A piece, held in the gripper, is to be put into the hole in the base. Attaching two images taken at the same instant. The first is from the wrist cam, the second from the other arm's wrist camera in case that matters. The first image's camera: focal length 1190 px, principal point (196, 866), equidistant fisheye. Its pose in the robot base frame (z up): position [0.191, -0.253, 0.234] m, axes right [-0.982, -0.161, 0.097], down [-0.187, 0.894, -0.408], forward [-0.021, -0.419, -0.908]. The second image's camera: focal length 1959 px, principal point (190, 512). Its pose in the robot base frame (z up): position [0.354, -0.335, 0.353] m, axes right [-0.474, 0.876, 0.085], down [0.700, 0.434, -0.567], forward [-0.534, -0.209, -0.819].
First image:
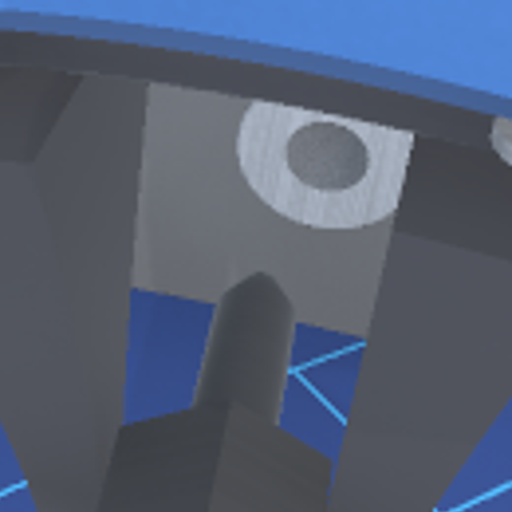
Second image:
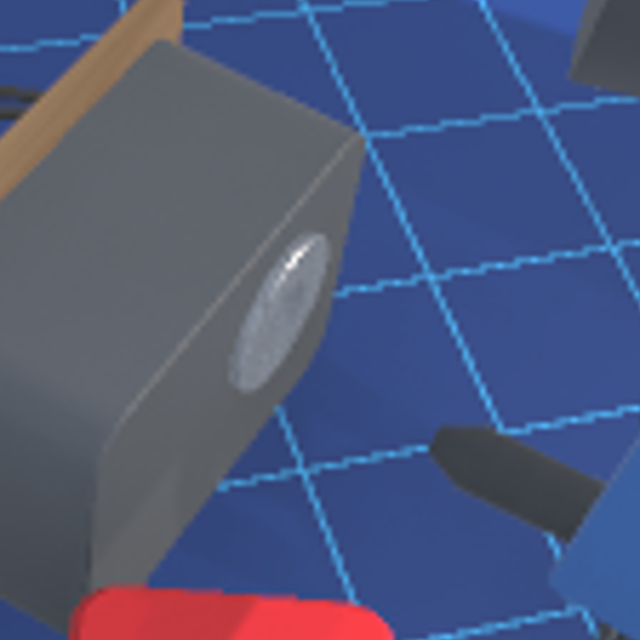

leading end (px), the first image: (261, 286)
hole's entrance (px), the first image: (326, 157)
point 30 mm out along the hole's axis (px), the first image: (289, 287)
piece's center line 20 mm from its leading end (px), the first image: (237, 403)
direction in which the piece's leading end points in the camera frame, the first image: [0.16, -0.91, 0.38]
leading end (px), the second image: (434, 438)
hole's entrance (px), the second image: (286, 315)
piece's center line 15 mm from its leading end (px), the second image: (537, 489)
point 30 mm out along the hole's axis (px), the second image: (484, 418)
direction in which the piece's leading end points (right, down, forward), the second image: [-0.88, -0.45, 0.18]
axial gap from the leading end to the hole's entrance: 0.0253 m
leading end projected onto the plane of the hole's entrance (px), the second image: (269, 352)
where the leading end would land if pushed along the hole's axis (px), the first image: (295, 178)
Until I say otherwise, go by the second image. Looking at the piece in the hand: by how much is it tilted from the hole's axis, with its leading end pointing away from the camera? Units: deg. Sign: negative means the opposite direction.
-4
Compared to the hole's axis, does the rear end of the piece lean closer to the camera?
no
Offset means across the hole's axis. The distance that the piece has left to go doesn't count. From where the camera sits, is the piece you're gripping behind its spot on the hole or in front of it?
Behind
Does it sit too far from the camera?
Yes.
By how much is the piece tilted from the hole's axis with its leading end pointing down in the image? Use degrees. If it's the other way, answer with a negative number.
1
